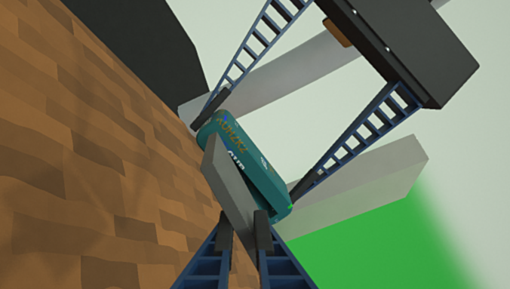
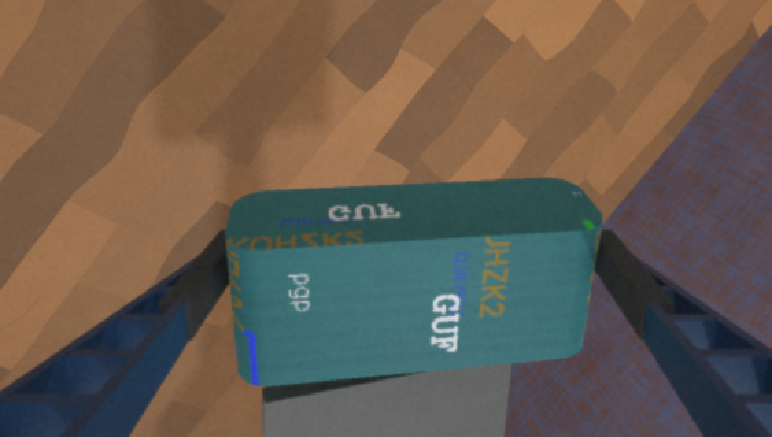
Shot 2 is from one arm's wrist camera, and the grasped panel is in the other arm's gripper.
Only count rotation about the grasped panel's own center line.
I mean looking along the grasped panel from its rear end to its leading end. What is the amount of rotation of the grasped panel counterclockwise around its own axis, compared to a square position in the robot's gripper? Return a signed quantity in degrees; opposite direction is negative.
27
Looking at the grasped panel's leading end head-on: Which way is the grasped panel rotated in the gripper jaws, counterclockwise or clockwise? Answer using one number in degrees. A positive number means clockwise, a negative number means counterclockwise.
27
